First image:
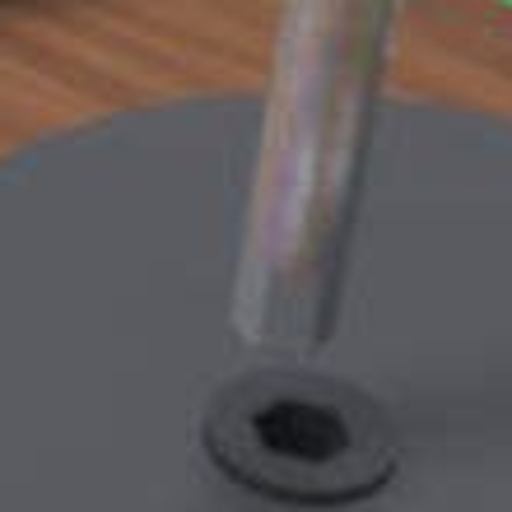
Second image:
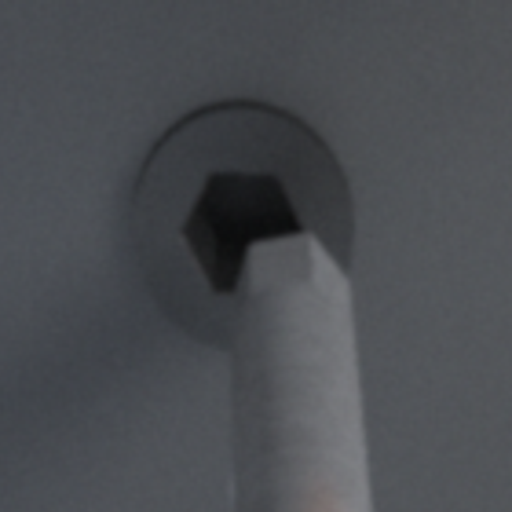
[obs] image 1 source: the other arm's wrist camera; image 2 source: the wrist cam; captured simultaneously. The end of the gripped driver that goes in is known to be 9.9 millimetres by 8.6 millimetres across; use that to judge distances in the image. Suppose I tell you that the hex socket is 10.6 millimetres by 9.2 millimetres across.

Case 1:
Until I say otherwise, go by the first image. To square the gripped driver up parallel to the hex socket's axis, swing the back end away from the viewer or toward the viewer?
Toward

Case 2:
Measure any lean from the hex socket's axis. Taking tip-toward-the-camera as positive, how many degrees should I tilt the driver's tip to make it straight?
-2 degrees
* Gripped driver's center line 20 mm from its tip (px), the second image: [295, 410]
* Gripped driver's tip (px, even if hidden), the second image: [289, 290]

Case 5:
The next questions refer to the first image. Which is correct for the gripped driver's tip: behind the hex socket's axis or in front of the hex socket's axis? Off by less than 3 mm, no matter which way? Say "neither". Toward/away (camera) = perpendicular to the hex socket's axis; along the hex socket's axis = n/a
neither

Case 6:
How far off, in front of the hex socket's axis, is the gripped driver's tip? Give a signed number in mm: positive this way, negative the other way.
-0.5
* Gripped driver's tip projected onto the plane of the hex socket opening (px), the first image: [265, 417]
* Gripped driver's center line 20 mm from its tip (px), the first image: [315, 151]
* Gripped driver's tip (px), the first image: [281, 332]

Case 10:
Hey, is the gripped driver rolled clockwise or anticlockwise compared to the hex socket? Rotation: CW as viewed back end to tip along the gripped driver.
Anticlockwise

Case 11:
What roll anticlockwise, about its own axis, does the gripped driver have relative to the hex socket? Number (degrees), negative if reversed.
12
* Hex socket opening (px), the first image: [303, 428]
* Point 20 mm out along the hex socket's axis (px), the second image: [242, 338]
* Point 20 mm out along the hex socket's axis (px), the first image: [337, 261]
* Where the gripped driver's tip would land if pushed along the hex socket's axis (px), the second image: [288, 239]
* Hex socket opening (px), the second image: [243, 236]

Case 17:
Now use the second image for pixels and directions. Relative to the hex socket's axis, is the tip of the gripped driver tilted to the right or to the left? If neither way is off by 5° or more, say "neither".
neither
